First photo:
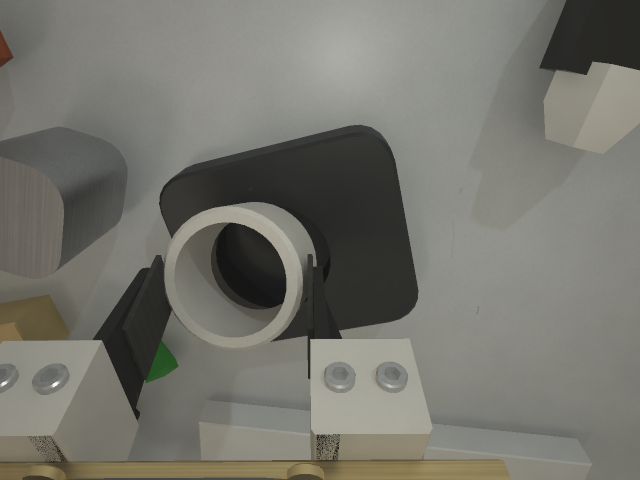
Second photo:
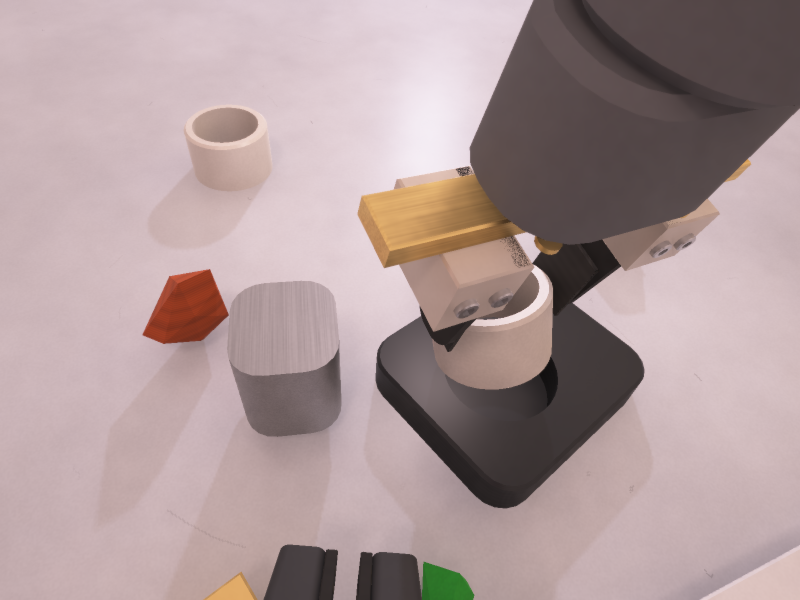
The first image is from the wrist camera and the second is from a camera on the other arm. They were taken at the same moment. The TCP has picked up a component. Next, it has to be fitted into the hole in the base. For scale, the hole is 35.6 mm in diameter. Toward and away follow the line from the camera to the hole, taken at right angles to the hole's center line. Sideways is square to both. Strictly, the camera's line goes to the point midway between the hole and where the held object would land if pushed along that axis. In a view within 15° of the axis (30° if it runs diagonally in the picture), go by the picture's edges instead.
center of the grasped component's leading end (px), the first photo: (256, 262)
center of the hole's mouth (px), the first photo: (272, 259)
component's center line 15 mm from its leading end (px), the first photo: (239, 274)
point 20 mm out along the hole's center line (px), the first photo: (261, 293)
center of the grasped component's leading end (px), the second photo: (491, 346)
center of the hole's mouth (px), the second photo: (500, 369)
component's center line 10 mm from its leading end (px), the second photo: (490, 321)
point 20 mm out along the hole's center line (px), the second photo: (515, 330)
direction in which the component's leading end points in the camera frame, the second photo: [0.15, 0.79, 0.60]
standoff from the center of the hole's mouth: 9.4 mm
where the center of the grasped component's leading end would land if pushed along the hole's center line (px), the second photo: (486, 364)
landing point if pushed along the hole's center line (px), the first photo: (262, 248)

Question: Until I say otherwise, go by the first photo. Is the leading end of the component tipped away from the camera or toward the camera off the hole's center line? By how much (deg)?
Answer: away, 13°

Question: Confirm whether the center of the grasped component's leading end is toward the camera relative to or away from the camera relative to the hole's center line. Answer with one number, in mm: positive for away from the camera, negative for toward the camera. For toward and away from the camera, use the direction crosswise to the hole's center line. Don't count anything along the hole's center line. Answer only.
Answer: -2.2

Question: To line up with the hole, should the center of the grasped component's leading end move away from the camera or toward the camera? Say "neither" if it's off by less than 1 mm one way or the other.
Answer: away

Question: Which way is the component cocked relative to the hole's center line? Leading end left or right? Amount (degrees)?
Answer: right, 11°

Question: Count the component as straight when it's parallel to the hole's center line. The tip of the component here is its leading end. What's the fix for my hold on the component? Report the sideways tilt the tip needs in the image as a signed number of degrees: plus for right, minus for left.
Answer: -11°

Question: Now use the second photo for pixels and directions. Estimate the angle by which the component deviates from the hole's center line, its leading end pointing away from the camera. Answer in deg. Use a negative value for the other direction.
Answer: -7

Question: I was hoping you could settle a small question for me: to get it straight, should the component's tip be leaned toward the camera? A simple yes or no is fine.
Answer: No
